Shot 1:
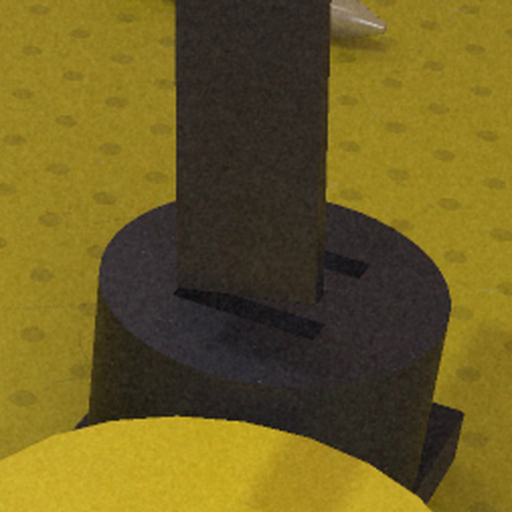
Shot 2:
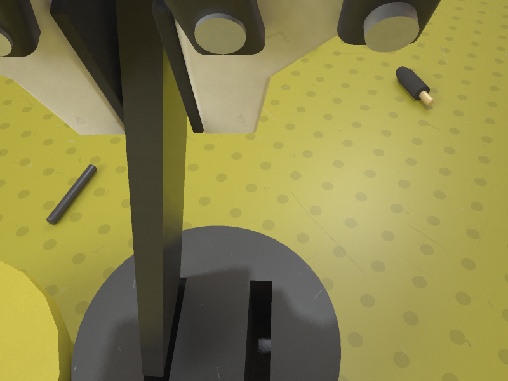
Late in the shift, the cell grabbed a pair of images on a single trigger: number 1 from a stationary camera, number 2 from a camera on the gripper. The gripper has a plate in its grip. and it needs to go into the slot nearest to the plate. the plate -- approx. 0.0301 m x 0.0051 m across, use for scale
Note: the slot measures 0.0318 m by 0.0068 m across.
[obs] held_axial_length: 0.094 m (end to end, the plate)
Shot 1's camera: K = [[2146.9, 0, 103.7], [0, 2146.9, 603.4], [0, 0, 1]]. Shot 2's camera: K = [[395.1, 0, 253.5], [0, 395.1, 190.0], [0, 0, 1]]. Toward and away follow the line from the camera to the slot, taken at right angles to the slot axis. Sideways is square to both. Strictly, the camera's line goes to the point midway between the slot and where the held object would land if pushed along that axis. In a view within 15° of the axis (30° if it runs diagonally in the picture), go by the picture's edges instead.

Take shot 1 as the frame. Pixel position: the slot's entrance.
(248, 309)
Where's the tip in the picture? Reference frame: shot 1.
(249, 292)
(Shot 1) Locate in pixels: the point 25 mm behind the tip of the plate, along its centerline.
(250, 174)
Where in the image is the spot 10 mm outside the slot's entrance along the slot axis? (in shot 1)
(253, 268)
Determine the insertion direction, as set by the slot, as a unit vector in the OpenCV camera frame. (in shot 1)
[-0.07, 0.75, 0.66]
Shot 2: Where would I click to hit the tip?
(163, 322)
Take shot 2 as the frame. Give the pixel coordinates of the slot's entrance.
(166, 328)
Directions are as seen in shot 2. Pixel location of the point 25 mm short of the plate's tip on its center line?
(163, 264)
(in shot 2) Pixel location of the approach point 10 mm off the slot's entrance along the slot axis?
(158, 313)
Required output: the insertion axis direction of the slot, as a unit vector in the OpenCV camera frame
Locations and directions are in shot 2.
[0.02, 0.65, 0.76]
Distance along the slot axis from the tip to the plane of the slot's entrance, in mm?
4.0 mm
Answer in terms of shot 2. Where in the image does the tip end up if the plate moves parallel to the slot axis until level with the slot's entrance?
(166, 327)
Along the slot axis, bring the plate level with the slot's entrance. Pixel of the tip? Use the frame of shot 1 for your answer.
(247, 309)
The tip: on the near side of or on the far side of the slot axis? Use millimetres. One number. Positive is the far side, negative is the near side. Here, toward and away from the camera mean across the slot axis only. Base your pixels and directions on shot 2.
0.1
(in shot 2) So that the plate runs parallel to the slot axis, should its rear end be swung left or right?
left
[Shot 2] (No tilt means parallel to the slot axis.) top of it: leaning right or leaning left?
right
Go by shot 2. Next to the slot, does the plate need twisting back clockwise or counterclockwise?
clockwise
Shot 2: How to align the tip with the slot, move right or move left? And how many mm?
0.1 mm left
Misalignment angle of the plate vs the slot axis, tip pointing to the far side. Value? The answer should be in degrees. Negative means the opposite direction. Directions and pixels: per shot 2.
-3
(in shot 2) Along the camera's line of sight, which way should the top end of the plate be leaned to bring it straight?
Toward the camera
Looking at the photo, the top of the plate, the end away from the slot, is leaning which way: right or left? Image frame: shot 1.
left
